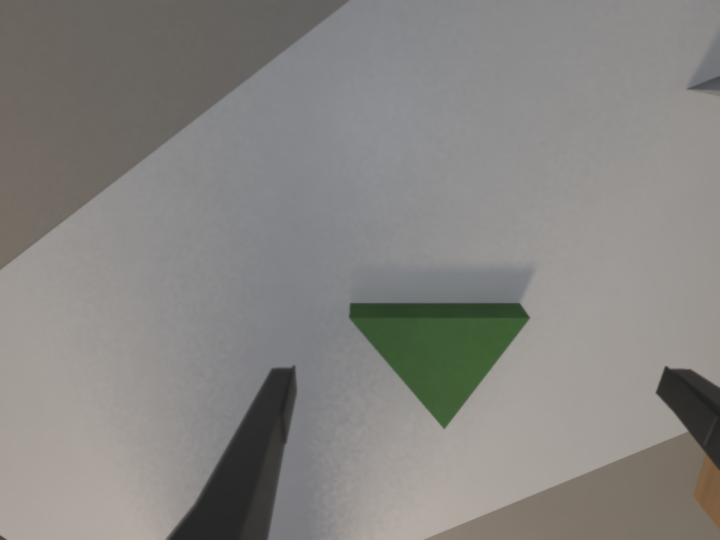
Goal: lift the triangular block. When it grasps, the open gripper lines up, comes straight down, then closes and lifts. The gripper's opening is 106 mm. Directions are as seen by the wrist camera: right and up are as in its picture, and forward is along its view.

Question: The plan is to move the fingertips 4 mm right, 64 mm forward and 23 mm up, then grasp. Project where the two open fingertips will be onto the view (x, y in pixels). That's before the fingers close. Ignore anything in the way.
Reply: [326, 289] and [567, 289]

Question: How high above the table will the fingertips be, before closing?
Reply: 4 mm

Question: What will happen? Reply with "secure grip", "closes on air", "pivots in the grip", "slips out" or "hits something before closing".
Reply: closes on air

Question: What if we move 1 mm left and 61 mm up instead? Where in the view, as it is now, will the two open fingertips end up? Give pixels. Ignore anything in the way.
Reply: [292, 171] and [655, 171]
